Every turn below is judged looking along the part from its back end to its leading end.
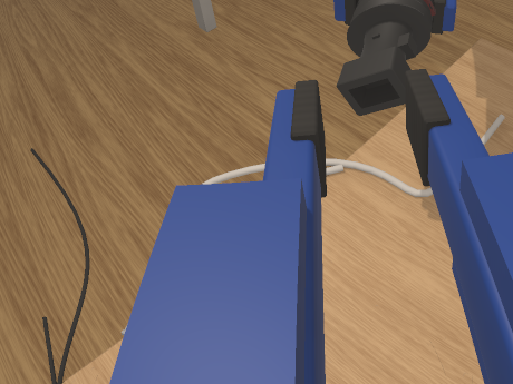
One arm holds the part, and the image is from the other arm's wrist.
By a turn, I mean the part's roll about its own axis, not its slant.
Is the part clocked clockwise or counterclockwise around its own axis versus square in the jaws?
clockwise
